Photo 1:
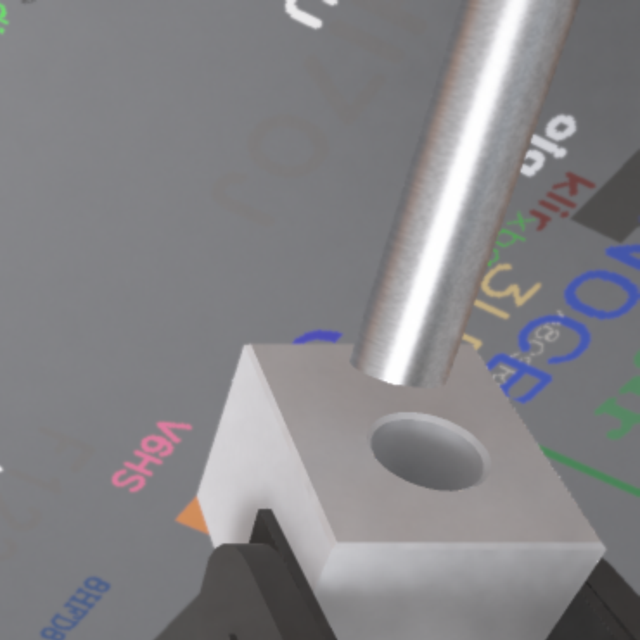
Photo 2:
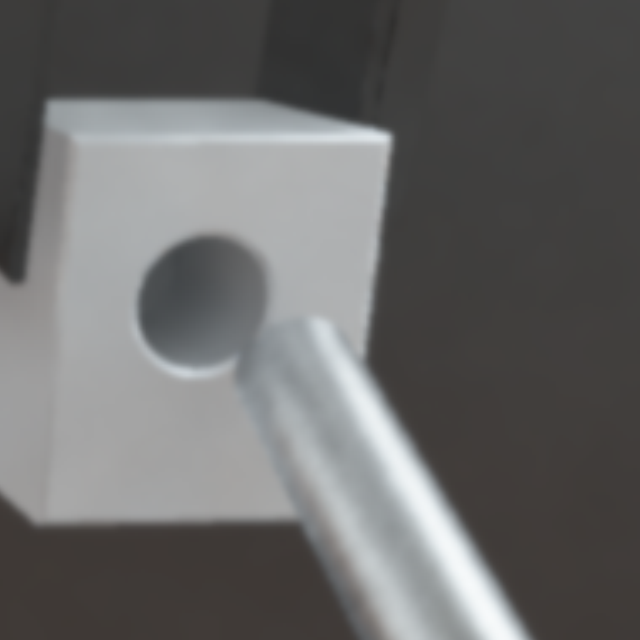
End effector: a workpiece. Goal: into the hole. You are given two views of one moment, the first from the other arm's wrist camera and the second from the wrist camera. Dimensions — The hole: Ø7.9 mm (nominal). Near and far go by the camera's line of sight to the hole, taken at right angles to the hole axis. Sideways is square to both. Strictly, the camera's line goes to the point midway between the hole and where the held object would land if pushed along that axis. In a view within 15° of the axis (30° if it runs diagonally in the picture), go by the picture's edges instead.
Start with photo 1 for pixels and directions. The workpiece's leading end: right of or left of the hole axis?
left
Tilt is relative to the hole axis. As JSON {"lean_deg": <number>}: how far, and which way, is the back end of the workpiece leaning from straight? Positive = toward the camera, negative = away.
{"lean_deg": -18}
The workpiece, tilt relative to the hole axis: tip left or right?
right
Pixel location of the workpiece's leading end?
[397, 370]
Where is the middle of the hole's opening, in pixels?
[428, 450]
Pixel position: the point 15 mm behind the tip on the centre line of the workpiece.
[465, 163]
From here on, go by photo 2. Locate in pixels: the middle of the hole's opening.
[204, 304]
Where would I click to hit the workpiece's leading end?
[293, 369]
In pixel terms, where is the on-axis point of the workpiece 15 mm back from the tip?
[375, 517]
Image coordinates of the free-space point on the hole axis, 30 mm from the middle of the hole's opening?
[458, 429]
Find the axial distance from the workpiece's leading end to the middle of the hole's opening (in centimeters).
0.55
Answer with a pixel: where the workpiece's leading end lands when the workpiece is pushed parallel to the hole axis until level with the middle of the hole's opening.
[253, 348]
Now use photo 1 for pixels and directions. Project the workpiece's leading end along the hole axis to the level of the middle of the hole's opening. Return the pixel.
[373, 426]
